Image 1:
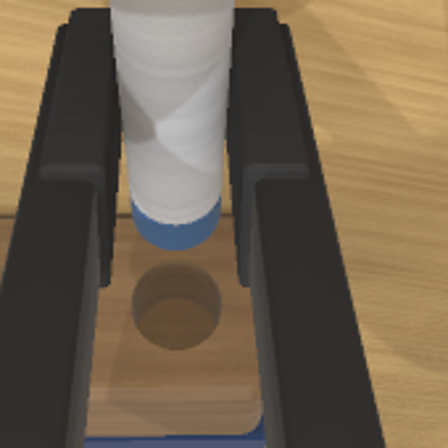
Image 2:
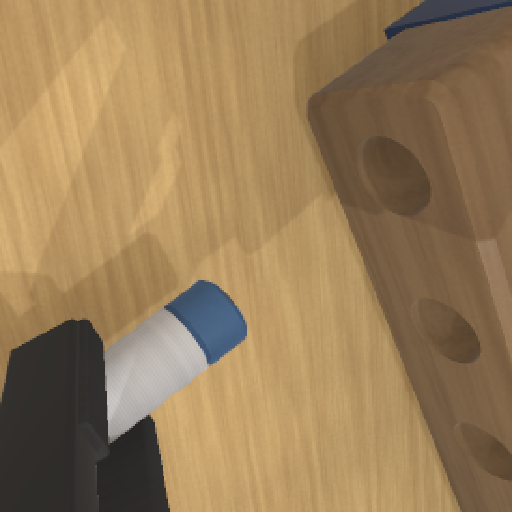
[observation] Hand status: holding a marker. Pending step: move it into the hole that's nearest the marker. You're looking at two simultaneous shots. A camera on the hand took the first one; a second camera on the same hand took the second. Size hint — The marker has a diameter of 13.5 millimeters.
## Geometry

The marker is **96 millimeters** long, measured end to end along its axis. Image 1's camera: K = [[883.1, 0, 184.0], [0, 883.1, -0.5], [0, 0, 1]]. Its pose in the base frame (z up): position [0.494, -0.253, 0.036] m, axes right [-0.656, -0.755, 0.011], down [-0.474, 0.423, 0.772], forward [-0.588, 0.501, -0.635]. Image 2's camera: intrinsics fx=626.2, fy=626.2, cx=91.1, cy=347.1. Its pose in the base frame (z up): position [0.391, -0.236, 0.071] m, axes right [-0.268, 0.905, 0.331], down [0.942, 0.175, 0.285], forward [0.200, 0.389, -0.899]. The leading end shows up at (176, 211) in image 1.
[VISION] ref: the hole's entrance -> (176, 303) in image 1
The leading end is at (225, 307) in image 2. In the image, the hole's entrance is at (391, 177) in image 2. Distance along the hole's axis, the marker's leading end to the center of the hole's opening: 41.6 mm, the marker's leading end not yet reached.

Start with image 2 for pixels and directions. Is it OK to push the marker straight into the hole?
Yes. It's lined up and straight, so slide it straight in.
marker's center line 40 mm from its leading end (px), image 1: (173, 57)
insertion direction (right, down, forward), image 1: [-0.01, 0.64, 0.77]
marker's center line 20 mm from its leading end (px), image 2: (137, 373)
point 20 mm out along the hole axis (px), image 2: (311, 237)
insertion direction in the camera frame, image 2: [0.80, -0.59, 0.11]
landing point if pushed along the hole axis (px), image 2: (396, 178)
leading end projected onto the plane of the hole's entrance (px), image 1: (176, 310)
